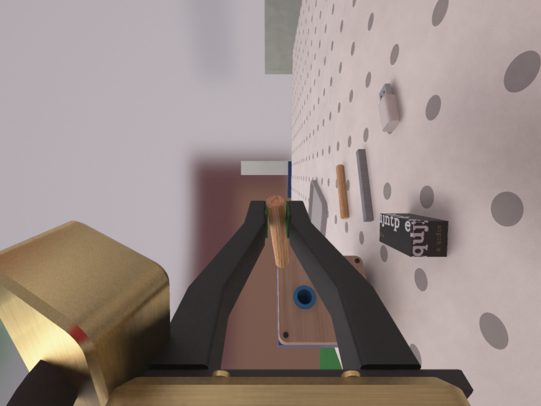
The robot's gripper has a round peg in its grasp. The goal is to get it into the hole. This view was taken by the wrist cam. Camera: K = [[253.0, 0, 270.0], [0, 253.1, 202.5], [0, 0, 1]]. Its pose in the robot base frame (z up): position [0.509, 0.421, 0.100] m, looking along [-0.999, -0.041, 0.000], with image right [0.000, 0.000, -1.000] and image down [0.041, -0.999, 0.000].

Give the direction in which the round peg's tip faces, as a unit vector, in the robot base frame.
[-0.71, -0.70, -0.09]

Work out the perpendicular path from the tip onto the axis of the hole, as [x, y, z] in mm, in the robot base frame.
[10.2, -14.3, -21.5]
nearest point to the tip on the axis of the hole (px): (310, 284)
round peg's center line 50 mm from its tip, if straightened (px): (285, 235)

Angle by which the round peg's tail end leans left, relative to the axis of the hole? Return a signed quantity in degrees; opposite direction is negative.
8
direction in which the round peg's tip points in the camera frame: [0.09, 0.67, 0.73]
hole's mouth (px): (304, 296)

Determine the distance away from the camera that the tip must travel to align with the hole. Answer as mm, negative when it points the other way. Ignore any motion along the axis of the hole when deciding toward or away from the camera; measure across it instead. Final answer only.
-10
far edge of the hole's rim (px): (306, 289)

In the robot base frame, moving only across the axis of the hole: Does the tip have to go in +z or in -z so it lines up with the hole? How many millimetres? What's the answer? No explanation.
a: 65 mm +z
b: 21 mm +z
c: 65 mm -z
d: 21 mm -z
d

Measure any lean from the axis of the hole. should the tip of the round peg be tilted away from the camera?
yes
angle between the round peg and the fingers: 73 deg
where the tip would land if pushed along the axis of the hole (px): (280, 277)
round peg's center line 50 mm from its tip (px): (277, 224)
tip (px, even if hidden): (282, 262)

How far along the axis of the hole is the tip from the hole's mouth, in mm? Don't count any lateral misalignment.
Hard to tell when looking along the axis: probably 18 to 43 mm. A side view would settle it.
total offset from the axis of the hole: 28 mm
